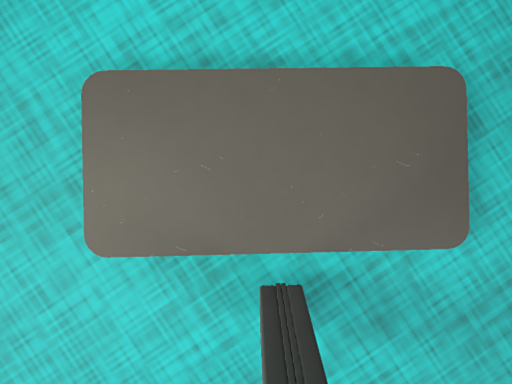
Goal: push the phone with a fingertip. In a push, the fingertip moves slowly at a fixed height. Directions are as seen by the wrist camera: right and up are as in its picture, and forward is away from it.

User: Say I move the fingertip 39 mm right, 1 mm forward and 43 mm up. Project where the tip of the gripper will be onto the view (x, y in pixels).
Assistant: [376, 195]

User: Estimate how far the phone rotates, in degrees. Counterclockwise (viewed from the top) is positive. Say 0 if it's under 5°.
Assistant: 21

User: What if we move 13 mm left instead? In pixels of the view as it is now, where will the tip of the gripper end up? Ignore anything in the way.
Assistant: [246, 302]
